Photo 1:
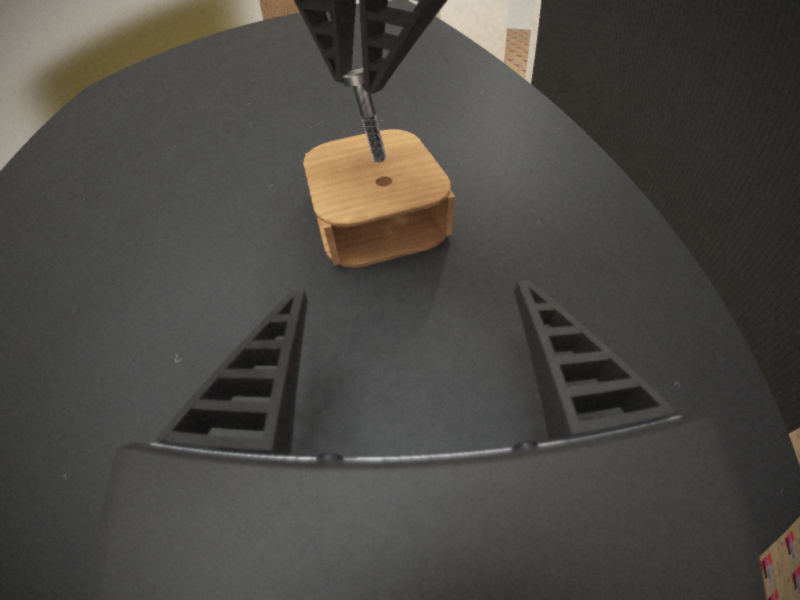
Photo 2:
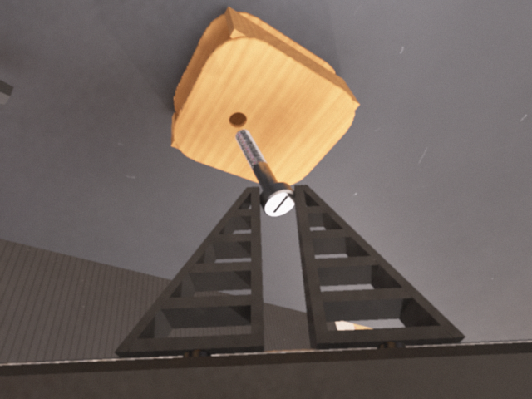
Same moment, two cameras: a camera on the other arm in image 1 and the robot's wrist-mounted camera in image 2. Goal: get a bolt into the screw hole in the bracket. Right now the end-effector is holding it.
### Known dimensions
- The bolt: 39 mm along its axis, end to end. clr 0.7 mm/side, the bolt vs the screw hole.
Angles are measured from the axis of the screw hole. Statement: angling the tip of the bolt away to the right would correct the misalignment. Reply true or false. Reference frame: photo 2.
true
